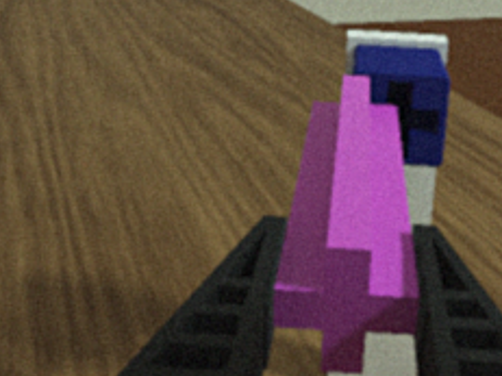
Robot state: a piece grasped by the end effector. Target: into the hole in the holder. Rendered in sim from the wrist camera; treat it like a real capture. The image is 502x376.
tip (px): (354, 115)
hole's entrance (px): (398, 120)
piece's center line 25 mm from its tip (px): (352, 149)
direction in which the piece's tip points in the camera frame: [0.01, -0.29, 0.96]
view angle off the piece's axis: 19°
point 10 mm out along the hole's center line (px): (399, 132)
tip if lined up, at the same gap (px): (399, 127)
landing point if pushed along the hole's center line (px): (354, 108)

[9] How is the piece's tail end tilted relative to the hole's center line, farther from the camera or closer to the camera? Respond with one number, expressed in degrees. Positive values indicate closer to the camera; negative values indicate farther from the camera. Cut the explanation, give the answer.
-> 0

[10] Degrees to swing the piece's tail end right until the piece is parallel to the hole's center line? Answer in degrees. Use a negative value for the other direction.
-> 0

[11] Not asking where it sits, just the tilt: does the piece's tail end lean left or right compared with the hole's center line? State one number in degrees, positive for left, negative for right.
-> 0

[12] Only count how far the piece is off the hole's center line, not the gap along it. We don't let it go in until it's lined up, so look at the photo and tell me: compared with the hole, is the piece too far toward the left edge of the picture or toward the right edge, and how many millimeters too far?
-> Toward the left edge, 12 mm

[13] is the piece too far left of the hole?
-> yes

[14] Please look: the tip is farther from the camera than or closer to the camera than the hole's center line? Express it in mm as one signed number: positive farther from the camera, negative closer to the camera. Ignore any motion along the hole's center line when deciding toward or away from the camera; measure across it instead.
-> -4

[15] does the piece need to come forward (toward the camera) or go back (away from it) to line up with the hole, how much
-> back, 4 mm
